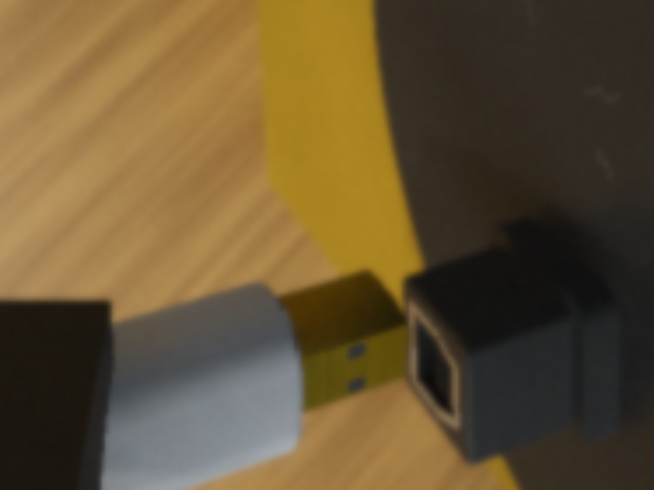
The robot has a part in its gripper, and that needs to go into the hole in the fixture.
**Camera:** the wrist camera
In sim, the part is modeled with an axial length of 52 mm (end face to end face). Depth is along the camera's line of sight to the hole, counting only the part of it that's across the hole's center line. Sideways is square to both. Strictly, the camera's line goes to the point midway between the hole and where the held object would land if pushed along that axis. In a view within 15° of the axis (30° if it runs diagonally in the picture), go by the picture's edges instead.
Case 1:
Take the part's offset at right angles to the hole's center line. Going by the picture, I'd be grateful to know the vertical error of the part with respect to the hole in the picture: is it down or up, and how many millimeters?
Up, 5.0 mm
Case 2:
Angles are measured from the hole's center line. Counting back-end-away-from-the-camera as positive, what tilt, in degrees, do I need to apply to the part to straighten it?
3.7 degrees
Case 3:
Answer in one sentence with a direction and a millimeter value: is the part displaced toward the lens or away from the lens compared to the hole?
It is displaced 14.7 mm toward the lens.
